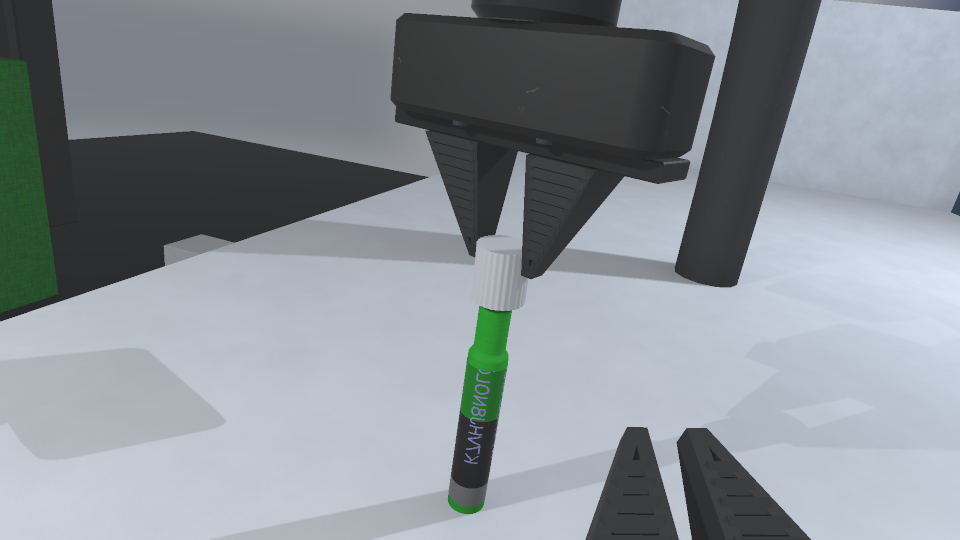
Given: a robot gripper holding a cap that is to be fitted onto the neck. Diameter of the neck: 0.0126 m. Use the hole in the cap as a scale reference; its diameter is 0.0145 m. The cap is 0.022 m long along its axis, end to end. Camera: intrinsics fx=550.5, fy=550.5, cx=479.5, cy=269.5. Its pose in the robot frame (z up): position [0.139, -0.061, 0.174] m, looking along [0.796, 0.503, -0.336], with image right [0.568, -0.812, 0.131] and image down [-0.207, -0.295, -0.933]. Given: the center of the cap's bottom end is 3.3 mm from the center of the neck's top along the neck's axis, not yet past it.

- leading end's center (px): [498, 298]
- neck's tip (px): [495, 306]
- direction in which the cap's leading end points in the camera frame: [-0.09, 0.92, 0.39]
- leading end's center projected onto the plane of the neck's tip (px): [497, 306]
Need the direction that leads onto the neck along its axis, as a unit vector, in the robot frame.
[0.00, 0.00, -1.00]
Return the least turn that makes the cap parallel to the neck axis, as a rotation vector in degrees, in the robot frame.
[0, 4, 0]
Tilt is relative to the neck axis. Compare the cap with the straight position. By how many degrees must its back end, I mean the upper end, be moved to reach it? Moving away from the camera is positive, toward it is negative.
+3°
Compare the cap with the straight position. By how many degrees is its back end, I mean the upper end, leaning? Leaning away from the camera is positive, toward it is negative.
-3°
